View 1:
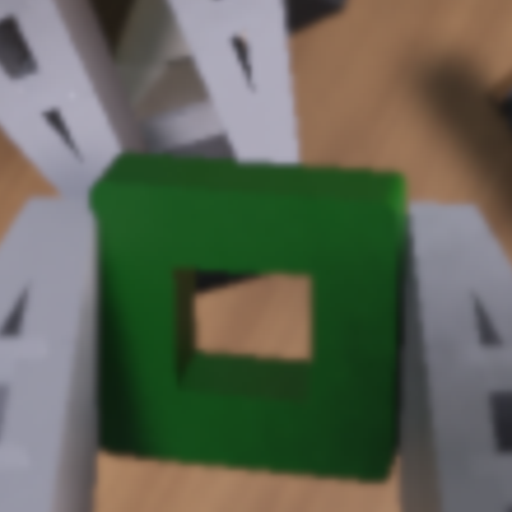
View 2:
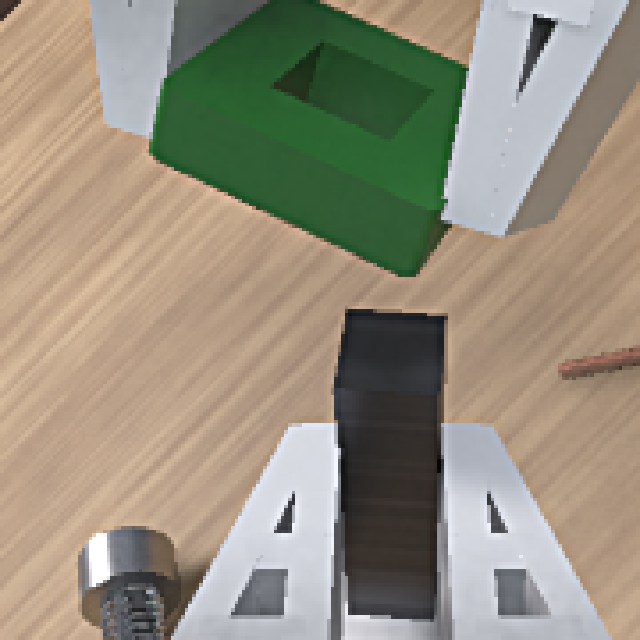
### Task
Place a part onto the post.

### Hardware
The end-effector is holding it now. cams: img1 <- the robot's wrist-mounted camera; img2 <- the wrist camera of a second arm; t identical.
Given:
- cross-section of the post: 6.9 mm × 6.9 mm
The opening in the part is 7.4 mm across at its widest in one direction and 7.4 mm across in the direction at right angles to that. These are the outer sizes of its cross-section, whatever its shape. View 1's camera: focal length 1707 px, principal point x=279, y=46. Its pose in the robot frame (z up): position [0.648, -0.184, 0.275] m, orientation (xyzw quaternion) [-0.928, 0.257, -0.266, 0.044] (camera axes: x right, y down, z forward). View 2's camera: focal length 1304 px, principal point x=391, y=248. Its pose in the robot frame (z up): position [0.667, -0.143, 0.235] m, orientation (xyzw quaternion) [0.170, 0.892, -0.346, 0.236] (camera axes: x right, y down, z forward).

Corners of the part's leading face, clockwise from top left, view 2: x=141, y=157, x=271, y=52, x=501, y=156, x=411, y=286
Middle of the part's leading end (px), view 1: x=259, y=296
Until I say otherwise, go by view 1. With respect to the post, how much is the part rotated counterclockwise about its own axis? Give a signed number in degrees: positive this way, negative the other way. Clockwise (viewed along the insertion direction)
-17
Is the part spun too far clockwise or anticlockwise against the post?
clockwise
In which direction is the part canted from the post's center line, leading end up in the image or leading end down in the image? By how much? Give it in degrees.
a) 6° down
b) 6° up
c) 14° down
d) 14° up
d
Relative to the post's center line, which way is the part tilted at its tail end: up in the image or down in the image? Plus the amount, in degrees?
Down, 14°
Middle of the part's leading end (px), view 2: x=334, y=157
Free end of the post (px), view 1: x=203, y=239
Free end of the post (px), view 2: x=391, y=350
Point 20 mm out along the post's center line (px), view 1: x=191, y=304
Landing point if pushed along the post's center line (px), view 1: x=260, y=247
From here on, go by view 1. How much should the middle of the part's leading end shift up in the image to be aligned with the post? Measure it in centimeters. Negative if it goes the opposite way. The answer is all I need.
0.1
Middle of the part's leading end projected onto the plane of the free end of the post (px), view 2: x=343, y=329
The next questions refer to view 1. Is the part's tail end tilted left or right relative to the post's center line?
Left
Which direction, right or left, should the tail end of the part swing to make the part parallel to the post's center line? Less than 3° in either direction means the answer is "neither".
Right
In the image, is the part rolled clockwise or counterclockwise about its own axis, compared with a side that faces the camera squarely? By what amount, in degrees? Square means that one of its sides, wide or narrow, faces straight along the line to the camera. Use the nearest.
Counterclockwise, 23°
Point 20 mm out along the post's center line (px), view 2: x=387, y=116
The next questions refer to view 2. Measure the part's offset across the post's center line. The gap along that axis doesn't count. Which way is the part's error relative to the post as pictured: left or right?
Left
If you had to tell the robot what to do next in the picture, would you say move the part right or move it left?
I'd say move it right.
